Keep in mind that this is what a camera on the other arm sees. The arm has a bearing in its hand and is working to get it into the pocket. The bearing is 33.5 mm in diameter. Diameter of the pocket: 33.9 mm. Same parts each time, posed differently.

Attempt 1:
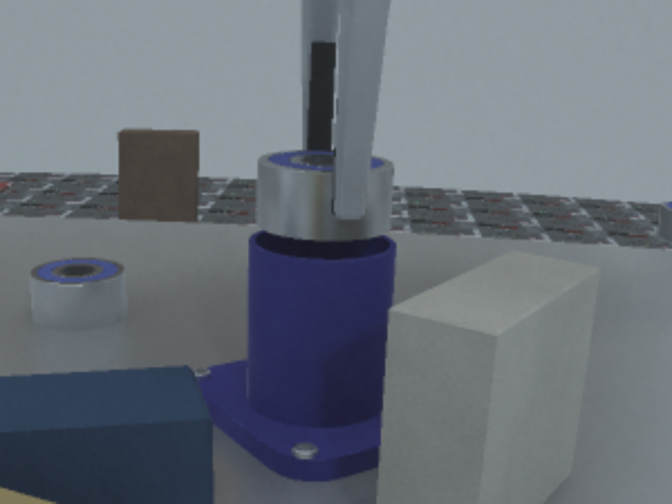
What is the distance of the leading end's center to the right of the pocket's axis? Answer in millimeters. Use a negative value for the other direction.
0.0
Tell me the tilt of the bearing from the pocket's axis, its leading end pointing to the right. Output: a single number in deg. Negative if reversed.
0.0
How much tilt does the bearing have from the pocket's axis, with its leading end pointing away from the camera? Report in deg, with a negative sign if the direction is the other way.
0.0
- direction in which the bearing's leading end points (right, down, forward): [-0.05, 0.95, 0.32]

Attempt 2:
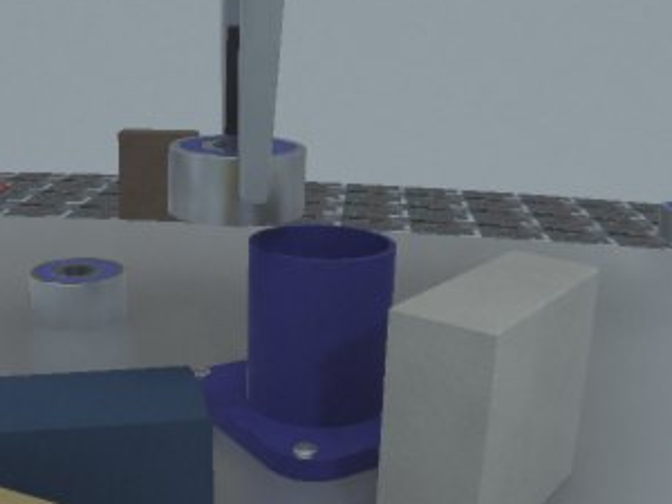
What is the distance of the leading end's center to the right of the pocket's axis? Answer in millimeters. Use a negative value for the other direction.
-21.8
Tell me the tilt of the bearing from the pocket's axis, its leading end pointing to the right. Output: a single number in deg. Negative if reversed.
-0.6
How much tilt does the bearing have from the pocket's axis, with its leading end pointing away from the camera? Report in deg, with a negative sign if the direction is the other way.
+0.9
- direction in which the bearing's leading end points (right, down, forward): [-0.06, 0.94, 0.34]

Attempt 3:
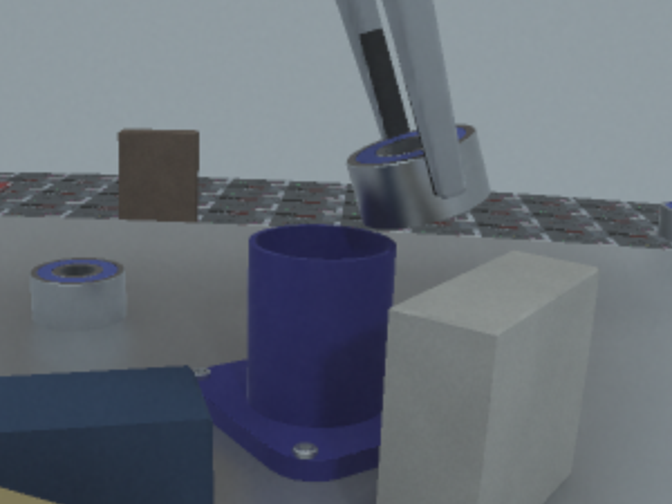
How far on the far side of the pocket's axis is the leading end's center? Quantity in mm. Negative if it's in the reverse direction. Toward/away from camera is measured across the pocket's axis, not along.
+5.8
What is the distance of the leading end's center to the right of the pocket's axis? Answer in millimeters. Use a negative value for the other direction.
+25.5
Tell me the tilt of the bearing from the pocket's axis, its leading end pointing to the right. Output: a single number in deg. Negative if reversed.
+17.9
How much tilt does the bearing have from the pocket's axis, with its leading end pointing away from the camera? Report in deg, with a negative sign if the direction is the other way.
+4.2
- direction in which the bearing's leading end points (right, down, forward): [0.26, 0.89, 0.37]

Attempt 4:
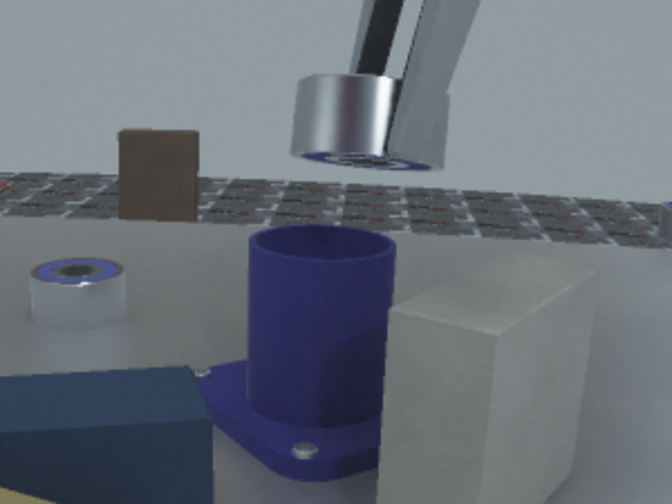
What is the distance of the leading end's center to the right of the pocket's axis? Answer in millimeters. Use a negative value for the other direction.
+9.4
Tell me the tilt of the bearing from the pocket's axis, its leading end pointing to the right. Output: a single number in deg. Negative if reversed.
-2.9
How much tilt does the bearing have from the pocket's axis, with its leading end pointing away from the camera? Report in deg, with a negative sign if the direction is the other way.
-14.7
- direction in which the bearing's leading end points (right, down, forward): [-0.10, 0.99, 0.07]

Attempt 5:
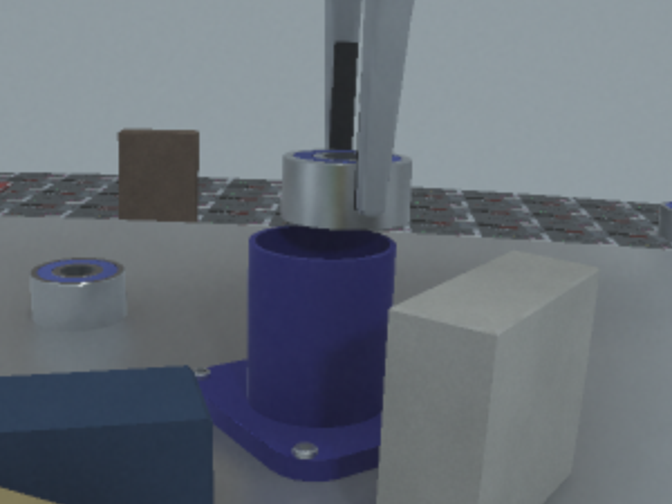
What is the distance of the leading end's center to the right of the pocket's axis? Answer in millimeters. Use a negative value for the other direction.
+5.5
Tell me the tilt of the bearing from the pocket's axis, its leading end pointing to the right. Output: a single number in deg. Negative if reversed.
+0.6
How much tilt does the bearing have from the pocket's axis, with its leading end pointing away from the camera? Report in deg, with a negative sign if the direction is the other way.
-2.4
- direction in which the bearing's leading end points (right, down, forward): [-0.04, 0.96, 0.28]

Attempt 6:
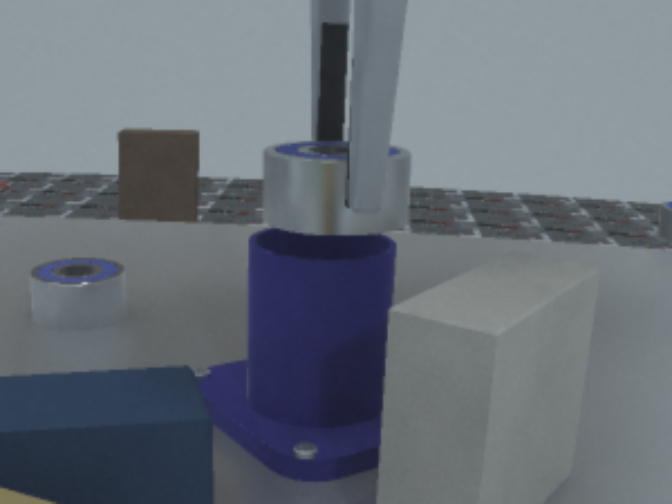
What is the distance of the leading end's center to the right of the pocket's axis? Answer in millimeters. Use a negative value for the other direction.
+3.0
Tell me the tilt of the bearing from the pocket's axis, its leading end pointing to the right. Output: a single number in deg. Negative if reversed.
+1.4
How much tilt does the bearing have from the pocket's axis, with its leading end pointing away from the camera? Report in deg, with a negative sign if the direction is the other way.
-0.7
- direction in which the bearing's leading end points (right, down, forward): [-0.02, 0.95, 0.31]
